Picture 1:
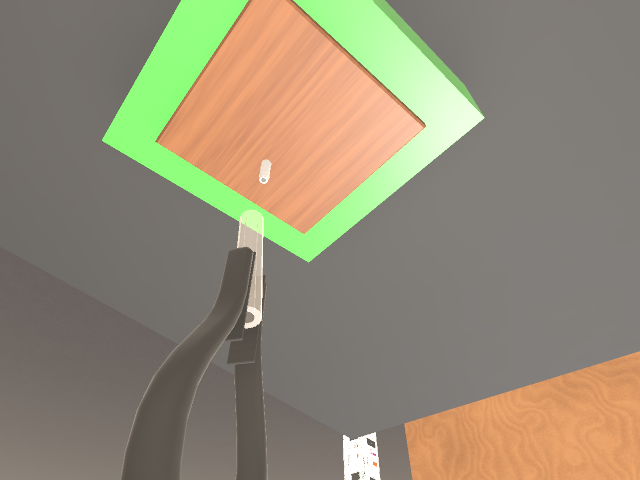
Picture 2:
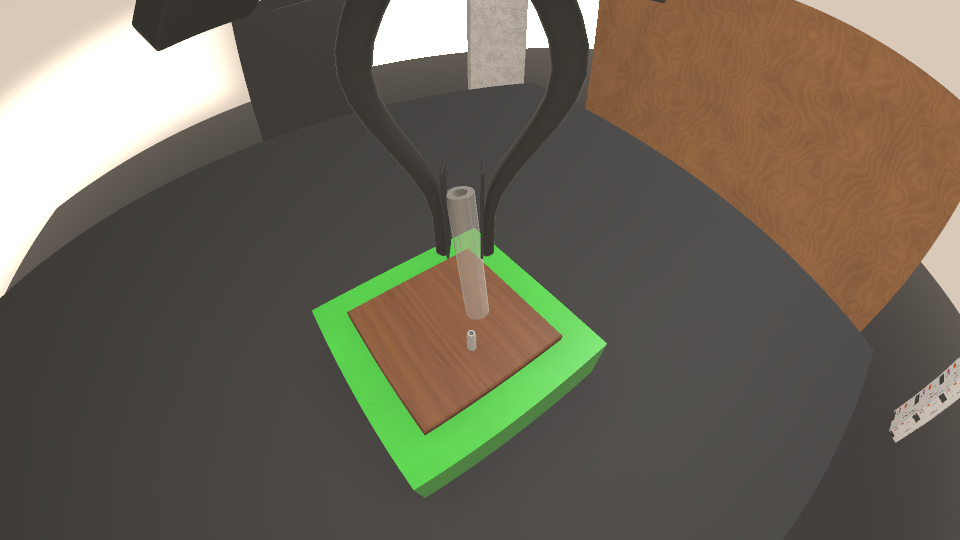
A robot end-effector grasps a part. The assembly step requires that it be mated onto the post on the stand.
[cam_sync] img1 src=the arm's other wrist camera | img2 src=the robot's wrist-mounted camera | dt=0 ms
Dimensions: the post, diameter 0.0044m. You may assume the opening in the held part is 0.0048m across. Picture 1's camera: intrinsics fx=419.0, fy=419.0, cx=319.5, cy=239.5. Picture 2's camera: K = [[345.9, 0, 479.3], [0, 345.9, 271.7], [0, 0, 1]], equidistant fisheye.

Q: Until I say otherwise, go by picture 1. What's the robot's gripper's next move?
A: Swing the part's rear end 3.9 deg left and 8.3 deg away from the camera, pivoting on its leading end. Move the part 2 mm right and 4 mm towards the camera. Then push it straight on.

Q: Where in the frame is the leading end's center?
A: [251, 219]

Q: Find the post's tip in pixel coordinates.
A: [263, 180]

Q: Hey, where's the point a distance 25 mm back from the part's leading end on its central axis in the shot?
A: [249, 259]

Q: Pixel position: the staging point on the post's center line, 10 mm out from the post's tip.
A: [261, 194]

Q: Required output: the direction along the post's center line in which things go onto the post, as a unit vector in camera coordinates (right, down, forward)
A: [0.00, -0.68, 0.73]

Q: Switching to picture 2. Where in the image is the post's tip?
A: [471, 333]

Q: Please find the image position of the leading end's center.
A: [477, 311]

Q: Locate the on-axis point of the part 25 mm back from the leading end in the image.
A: [470, 262]

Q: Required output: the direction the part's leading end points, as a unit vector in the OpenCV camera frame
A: [0.10, 0.76, 0.64]

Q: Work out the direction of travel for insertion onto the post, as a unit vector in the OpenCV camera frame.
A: [0.00, 0.68, 0.73]

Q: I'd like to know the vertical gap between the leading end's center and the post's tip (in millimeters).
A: 21

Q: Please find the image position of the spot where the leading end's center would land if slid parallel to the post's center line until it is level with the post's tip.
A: [477, 339]

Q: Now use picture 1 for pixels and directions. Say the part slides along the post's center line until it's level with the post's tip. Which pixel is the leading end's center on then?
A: [257, 187]

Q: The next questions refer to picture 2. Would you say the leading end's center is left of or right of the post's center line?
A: right

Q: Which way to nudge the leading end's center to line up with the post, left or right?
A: left
